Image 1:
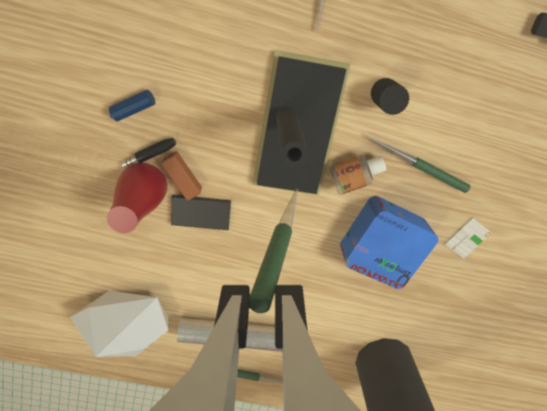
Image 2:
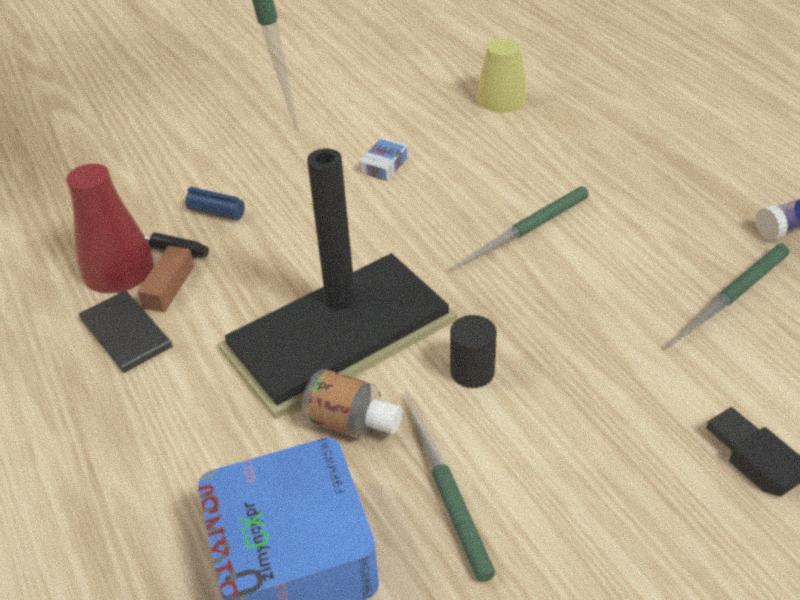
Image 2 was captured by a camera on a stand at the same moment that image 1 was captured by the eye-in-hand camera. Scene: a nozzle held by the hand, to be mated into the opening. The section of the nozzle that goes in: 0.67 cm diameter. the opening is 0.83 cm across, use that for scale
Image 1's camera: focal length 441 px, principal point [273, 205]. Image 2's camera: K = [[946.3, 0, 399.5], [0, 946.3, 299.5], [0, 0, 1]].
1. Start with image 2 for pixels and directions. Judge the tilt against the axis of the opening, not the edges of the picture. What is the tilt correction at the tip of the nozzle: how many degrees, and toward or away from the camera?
9° away from the camera

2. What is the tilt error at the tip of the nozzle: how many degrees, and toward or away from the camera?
9° toward the camera

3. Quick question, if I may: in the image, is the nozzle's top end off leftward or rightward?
It is off 7° leftward.

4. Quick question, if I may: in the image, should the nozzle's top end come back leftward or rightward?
It should come back 7° rightward.

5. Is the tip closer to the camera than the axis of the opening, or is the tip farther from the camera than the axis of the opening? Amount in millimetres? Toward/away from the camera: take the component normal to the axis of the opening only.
closer, 8 mm

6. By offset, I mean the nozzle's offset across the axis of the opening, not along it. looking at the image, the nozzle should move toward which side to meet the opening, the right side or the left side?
the right side

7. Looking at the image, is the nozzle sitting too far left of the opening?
Yes
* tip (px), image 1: [296, 189]
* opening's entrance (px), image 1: [294, 154]
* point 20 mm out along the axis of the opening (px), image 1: [297, 167]
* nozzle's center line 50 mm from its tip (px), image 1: [281, 235]
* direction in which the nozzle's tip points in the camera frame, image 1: [0.18, -0.42, 0.89]
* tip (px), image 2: [297, 130]
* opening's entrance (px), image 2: [324, 158]
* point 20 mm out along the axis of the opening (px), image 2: [319, 118]
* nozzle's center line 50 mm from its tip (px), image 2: [265, 9]
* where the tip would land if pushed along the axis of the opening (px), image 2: [302, 171]
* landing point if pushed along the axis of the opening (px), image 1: [294, 175]
